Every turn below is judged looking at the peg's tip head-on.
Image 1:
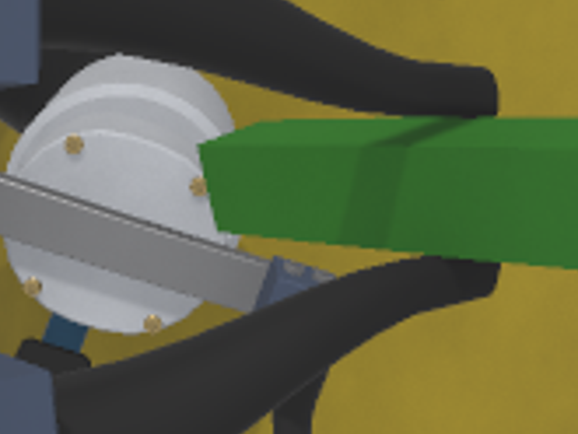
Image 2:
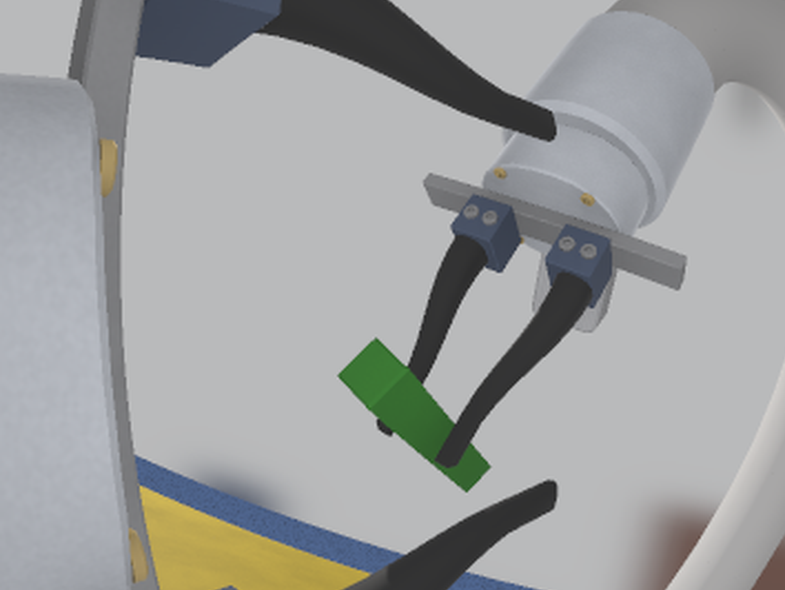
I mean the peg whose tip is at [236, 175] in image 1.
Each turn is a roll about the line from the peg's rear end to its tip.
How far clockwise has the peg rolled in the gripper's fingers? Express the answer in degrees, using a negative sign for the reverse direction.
15
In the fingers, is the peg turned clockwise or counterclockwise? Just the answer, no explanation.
clockwise
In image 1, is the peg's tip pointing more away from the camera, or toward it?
away
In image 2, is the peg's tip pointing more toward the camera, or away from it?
toward
